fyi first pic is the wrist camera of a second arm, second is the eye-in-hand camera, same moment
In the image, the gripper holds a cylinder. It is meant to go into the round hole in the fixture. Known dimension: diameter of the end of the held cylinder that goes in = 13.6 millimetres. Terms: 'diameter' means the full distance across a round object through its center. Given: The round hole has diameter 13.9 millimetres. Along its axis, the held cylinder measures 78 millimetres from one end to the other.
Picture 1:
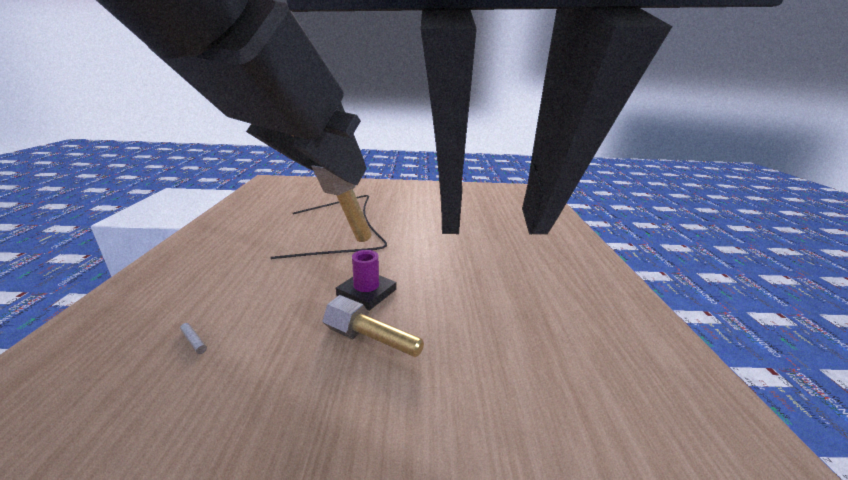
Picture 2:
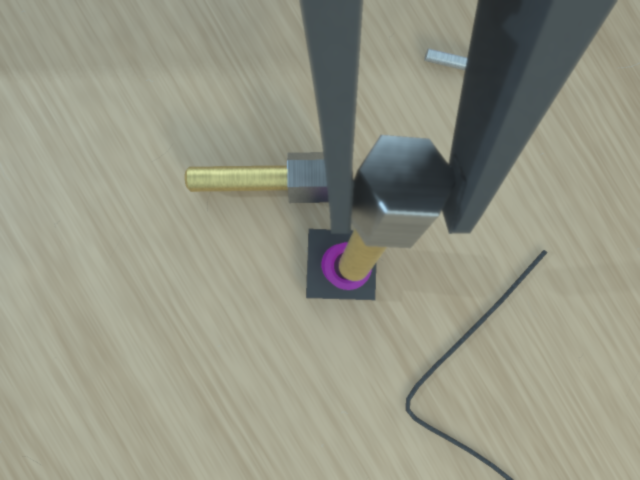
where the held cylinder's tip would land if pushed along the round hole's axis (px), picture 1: x=365, y=256
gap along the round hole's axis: 17.6 mm
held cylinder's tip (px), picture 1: x=364, y=237
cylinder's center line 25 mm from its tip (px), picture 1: x=354, y=215

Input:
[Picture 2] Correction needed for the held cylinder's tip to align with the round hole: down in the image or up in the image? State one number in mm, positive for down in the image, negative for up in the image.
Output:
-0.1

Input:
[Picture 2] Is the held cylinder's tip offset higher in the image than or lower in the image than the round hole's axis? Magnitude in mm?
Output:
lower, 0.1 mm
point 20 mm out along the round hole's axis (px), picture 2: x=353, y=267
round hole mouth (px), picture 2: x=348, y=266
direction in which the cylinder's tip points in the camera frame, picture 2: [-0.12, 0.38, 0.92]
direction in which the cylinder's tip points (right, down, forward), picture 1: [0.20, 0.72, 0.66]
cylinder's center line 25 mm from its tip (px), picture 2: x=365, y=246
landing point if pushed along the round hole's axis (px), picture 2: x=348, y=266
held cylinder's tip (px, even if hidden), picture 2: x=353, y=267
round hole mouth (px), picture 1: x=365, y=256
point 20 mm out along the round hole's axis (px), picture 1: x=364, y=235

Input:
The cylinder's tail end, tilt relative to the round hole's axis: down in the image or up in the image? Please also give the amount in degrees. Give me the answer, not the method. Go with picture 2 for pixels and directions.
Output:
up, 21 deg

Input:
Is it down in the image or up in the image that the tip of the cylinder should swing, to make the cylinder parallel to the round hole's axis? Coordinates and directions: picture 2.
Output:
up
